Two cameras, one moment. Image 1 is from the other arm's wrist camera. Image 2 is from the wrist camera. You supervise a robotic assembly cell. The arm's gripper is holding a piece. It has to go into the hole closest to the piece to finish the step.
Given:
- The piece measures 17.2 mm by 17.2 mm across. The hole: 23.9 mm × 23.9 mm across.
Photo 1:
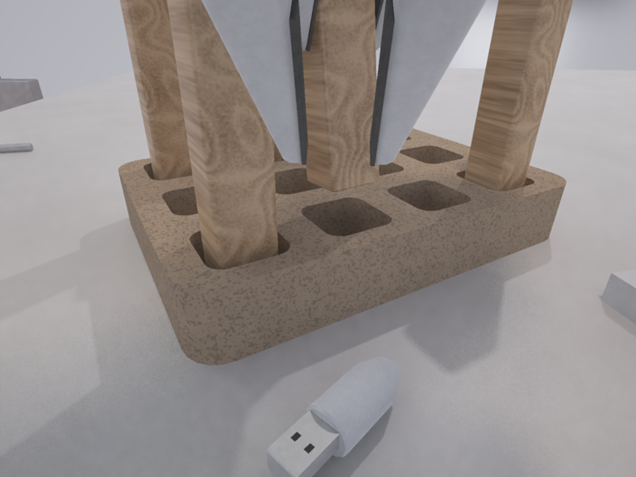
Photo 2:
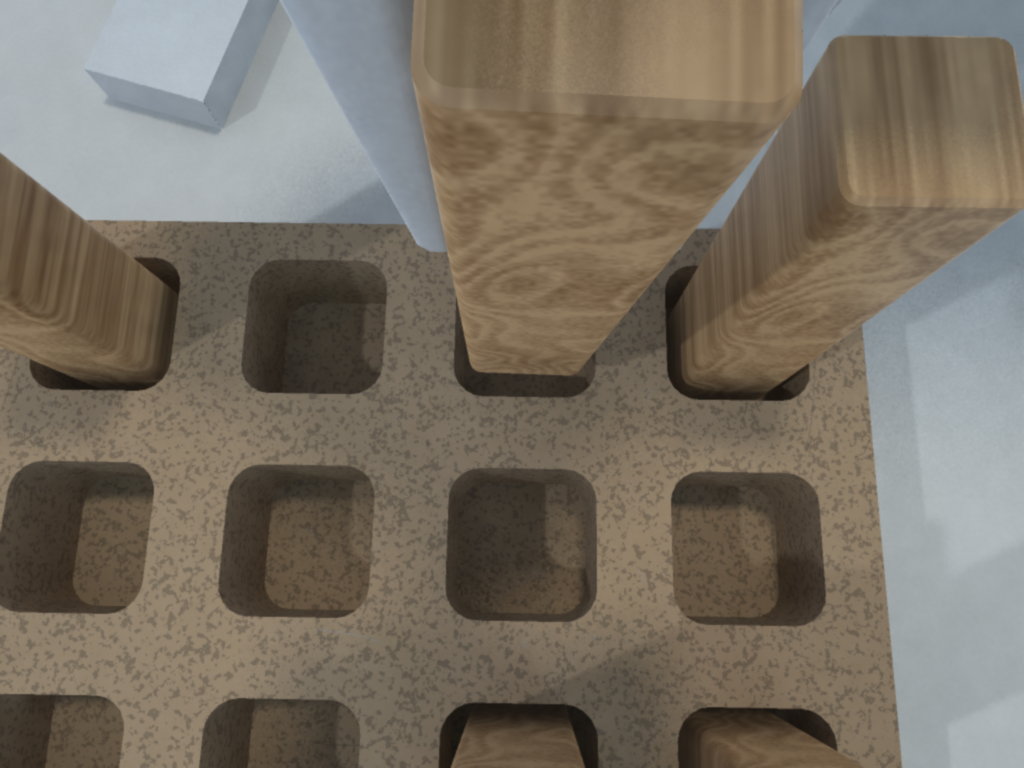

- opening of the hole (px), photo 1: (345, 215)
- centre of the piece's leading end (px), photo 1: (342, 181)
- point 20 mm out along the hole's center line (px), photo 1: (348, 154)
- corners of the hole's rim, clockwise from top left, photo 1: (295, 209), (354, 195), (398, 221), (333, 239)
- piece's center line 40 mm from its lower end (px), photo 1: (333, 38)
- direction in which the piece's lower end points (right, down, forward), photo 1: [0.08, 0.91, 0.41]
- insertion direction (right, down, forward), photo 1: [-0.01, 0.88, 0.48]
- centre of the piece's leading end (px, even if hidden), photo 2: (526, 319)
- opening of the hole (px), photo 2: (525, 328)
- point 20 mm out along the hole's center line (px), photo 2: (525, 285)
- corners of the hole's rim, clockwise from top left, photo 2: (457, 261), (595, 263), (595, 398), (452, 395)
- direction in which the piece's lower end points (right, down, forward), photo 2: [-0.03, 0.11, 0.99]
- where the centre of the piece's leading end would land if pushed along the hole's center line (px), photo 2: (526, 340)
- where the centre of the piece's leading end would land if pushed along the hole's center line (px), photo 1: (341, 212)

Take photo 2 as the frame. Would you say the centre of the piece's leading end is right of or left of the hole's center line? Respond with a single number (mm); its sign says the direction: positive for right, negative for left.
0.2

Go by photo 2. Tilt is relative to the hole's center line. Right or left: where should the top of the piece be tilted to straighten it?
left

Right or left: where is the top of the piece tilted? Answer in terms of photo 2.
right

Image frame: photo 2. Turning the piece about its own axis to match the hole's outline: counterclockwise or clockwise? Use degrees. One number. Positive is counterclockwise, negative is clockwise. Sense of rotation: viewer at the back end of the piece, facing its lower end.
0.9

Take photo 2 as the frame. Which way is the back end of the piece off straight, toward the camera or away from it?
Toward the camera, by 6.8°.

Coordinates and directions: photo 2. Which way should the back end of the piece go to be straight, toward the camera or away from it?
Away from the camera, by 6.8°.

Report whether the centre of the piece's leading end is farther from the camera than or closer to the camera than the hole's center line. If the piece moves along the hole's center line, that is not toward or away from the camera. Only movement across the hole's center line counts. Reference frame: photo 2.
closer

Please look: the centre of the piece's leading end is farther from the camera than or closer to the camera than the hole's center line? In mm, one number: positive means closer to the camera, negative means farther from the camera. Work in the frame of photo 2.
2.0

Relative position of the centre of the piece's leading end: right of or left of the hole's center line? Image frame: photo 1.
left
